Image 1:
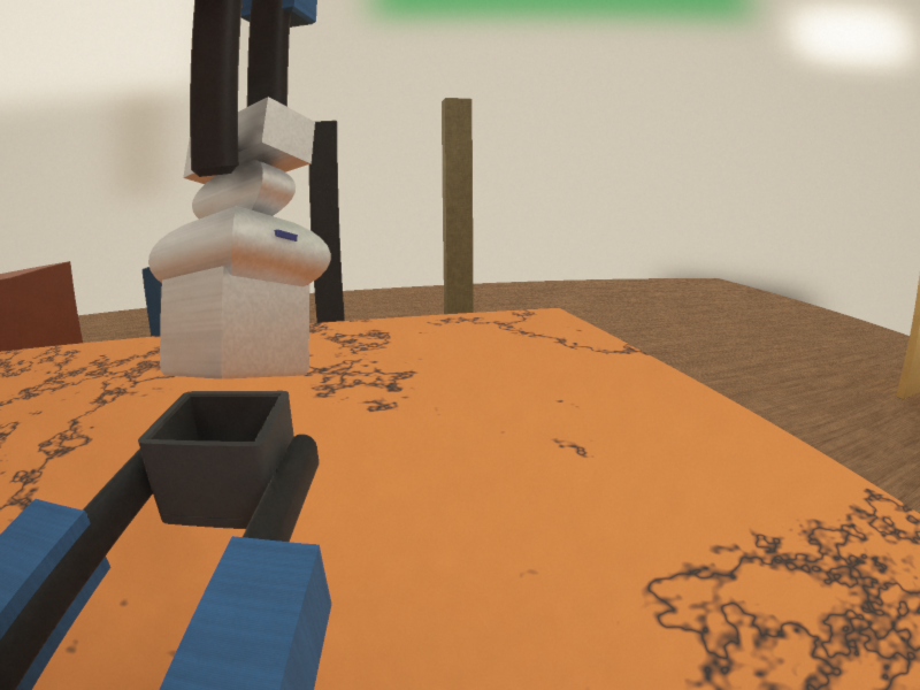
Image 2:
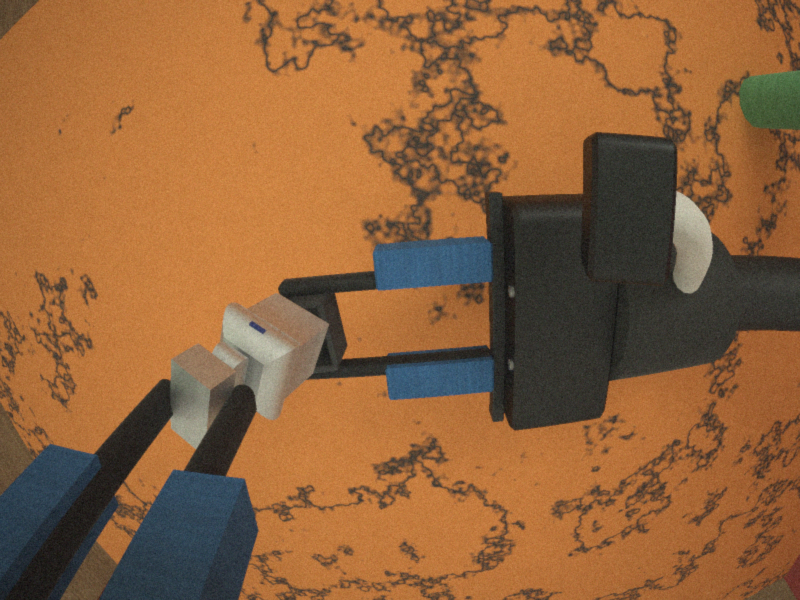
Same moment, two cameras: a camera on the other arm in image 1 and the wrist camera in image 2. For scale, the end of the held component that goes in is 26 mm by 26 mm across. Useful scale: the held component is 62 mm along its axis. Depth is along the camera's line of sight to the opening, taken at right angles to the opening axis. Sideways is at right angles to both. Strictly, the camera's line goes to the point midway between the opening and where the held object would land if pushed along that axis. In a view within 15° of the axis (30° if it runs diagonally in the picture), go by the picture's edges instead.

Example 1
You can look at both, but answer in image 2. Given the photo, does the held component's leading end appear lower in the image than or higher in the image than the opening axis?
higher
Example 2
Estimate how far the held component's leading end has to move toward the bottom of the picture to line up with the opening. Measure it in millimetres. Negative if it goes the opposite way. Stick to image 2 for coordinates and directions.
10.1
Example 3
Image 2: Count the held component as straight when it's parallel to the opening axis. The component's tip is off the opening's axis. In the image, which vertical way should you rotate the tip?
Down
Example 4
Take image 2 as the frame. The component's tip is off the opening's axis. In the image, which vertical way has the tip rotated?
Up
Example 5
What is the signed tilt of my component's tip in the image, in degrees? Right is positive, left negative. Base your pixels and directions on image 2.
17.5°
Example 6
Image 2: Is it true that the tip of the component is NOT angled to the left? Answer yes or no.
yes
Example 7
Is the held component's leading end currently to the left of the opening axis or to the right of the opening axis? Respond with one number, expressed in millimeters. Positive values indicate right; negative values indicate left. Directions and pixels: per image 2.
5.3
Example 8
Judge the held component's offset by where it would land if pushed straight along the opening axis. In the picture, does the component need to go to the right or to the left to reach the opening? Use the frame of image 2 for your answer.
It needs to go to the left.
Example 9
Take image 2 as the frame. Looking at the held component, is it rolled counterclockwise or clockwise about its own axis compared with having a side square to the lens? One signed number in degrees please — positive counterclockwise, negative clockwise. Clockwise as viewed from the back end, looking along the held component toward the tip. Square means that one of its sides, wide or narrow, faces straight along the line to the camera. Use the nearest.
30.4
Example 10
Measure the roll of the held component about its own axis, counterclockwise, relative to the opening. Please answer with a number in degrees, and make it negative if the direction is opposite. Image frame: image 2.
-33.1
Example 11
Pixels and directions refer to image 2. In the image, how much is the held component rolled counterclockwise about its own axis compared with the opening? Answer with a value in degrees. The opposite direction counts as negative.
-33.1
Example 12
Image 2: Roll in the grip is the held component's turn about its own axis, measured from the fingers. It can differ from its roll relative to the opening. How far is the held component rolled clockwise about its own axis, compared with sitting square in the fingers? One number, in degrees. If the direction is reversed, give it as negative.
20.9
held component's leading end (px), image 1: [233, 375]
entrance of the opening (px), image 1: [217, 415]
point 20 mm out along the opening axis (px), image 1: [205, 340]
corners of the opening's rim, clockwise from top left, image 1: [189, 394], [278, 394], [253, 440], [148, 437]
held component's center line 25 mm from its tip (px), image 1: [235, 269]
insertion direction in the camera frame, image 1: [-0.02, 0.96, 0.28]
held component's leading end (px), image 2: [296, 332]
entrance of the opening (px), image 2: [295, 341]
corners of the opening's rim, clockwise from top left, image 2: [259, 317], [317, 308], [332, 365], [276, 372]
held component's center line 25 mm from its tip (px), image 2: [258, 359]
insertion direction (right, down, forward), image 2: [0.06, -0.32, 0.95]
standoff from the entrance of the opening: 13.3 mm
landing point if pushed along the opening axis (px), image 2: [304, 321]
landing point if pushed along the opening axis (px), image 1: [241, 427]
